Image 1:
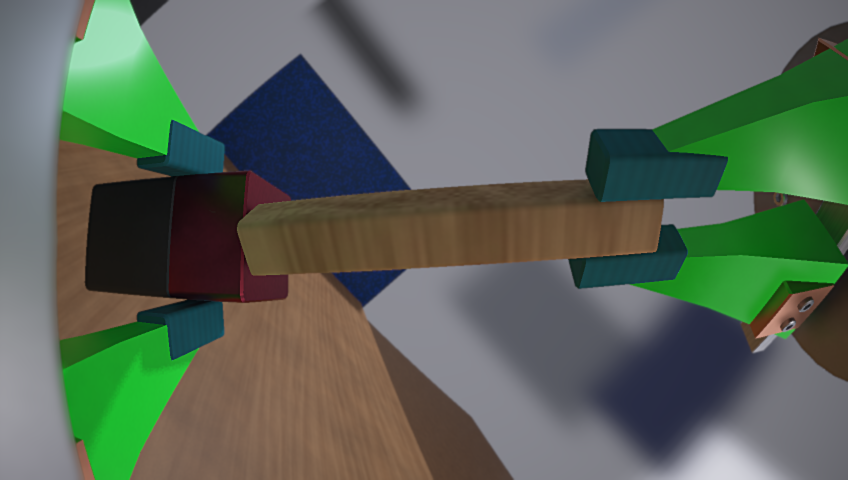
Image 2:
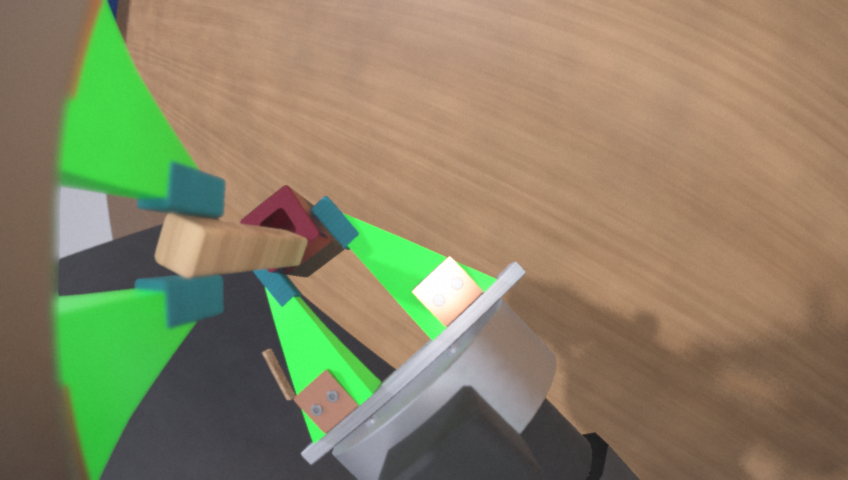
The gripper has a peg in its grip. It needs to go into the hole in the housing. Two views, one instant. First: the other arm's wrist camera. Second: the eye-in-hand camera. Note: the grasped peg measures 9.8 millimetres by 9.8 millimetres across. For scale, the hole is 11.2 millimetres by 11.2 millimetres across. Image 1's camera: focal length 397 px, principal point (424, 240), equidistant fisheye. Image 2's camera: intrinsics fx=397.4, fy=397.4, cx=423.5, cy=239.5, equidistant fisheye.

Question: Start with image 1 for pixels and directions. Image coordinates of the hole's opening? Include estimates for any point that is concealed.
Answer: (269, 241)
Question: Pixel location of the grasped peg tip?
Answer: (256, 239)
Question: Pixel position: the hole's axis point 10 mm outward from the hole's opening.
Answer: (318, 241)
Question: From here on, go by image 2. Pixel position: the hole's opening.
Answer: (277, 227)
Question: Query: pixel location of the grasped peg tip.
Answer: (290, 247)
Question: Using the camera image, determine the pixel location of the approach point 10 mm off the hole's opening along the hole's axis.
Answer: (265, 222)
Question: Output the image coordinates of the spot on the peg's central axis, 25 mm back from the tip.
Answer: (261, 247)
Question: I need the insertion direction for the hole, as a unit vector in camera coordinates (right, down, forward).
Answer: [0.02, 0.13, 0.99]
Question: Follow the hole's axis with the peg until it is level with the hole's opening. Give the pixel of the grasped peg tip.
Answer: (292, 248)
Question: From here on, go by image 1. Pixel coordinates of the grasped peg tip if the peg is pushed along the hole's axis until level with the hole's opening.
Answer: (249, 239)
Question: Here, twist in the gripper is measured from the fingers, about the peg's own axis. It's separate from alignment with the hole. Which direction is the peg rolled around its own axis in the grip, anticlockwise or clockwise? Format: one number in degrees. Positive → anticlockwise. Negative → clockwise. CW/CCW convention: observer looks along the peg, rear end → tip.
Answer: -19
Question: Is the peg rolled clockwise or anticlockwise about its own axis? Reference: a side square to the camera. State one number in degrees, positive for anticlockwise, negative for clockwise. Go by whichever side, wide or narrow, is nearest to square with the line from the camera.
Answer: 25
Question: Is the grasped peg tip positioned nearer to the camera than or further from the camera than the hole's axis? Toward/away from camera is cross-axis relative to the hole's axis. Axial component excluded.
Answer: nearer
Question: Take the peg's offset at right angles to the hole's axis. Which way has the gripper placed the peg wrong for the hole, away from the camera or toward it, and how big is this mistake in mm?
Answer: Toward the camera, 9.2 mm.
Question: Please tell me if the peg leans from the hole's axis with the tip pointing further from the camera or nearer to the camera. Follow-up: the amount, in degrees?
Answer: further, 5 deg
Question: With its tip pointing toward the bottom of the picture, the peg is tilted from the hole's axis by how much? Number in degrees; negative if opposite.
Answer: 3
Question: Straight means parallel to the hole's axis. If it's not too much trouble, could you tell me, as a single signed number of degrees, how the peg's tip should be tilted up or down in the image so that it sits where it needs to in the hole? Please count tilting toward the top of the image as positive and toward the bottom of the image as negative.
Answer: +3°
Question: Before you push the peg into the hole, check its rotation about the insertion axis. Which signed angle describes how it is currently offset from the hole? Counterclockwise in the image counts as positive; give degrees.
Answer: +33°
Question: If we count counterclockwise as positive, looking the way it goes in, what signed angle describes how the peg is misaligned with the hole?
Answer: 33°
